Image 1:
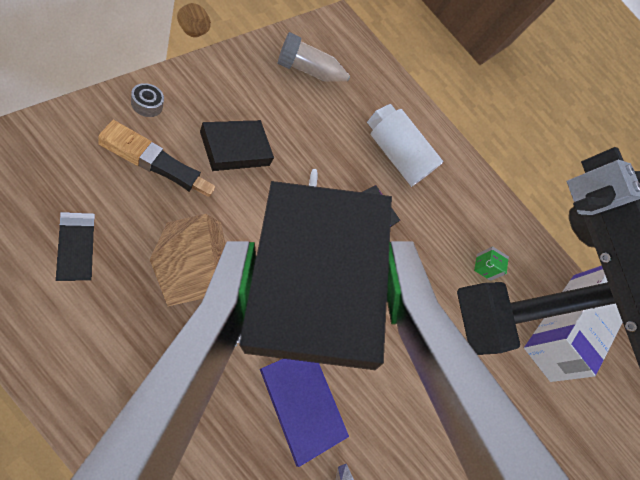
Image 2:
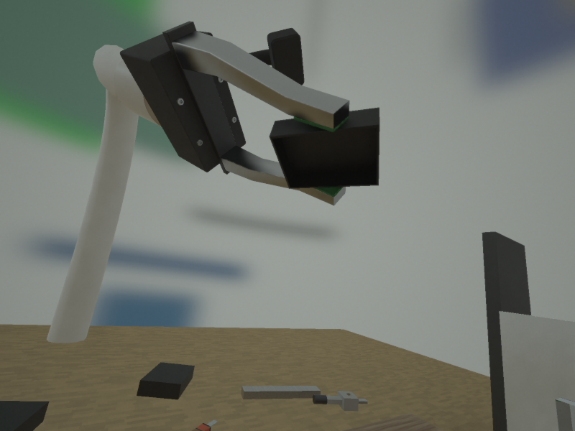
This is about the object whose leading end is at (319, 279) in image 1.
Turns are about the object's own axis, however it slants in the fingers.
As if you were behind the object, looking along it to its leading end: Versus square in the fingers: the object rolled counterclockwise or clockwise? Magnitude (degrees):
clockwise, 7 degrees

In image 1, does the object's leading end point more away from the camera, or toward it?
away

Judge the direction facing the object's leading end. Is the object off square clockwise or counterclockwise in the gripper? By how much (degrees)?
counterclockwise, 7 degrees

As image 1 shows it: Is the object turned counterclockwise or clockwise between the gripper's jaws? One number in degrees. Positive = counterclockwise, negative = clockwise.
-7

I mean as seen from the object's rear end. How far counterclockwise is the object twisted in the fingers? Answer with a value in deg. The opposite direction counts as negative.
-7
